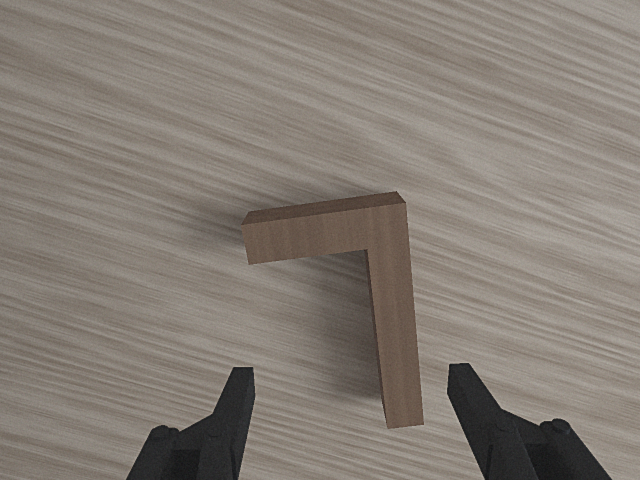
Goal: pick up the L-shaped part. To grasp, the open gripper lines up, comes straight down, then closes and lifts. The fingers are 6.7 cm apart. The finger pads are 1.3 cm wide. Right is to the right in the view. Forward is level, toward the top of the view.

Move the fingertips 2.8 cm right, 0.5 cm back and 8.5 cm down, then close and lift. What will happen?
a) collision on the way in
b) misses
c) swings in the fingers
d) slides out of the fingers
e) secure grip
e
